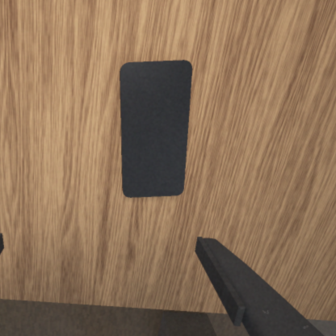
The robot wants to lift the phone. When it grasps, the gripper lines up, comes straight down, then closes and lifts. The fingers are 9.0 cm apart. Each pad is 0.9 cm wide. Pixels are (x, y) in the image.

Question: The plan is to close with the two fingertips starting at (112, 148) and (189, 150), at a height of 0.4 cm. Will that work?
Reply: Yes.
